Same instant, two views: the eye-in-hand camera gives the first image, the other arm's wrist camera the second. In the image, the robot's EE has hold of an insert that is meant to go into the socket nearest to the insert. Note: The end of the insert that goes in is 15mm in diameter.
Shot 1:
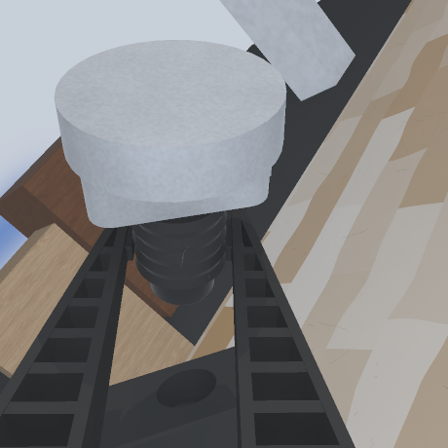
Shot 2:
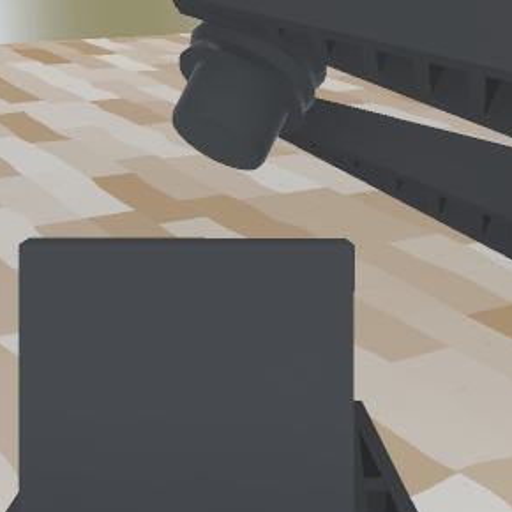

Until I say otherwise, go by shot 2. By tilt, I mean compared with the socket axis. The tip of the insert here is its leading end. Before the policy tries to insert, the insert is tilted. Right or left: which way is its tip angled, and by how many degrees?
Left, 25 degrees
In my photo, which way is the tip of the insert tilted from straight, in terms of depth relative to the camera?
Toward the camera
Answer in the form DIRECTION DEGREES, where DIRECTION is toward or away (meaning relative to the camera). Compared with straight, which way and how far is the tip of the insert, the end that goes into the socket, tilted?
toward 7
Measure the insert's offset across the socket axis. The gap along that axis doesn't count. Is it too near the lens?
No
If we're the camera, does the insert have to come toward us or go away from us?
toward us
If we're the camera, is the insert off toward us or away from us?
away from us
